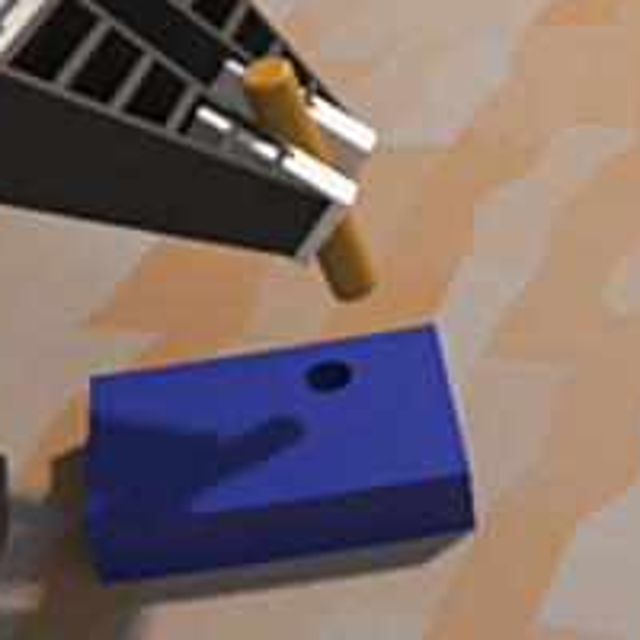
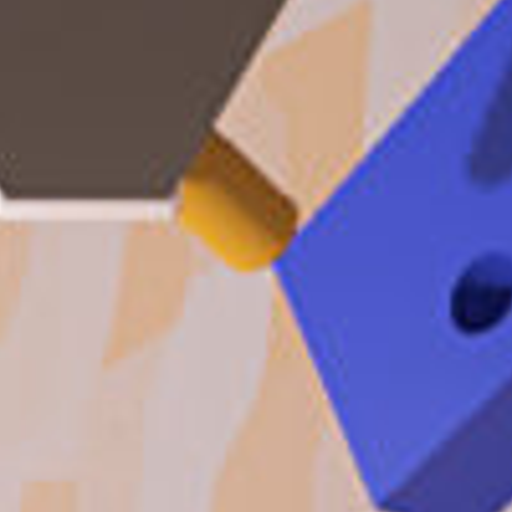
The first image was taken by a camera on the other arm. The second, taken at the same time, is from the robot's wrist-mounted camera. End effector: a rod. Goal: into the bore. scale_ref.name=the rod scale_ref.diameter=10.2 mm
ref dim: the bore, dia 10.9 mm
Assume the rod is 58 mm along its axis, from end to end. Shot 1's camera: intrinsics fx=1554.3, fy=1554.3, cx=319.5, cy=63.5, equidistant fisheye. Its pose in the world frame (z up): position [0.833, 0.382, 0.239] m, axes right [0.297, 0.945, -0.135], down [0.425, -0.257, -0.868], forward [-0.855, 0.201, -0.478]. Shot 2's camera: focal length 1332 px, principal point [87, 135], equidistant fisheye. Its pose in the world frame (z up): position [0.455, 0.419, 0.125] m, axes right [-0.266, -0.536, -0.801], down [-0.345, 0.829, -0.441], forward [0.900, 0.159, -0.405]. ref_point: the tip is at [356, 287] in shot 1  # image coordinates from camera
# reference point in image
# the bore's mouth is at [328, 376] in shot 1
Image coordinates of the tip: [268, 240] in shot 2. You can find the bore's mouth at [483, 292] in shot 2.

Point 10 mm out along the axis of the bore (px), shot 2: [428, 260]
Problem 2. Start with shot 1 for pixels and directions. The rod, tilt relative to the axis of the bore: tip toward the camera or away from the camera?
Away
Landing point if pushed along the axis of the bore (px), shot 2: [423, 325]
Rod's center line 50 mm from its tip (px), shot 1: [276, 102]
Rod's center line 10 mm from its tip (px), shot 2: [211, 188]
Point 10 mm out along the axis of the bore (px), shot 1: [322, 341]
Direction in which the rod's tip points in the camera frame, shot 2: [0.68, 0.61, 0.41]
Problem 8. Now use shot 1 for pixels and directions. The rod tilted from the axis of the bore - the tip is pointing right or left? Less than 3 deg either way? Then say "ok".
Right
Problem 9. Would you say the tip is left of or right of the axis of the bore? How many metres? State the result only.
Right, 0.0090 m
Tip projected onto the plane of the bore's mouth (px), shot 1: [370, 381]
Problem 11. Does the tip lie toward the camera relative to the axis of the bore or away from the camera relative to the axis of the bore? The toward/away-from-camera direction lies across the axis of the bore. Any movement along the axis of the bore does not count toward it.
Toward
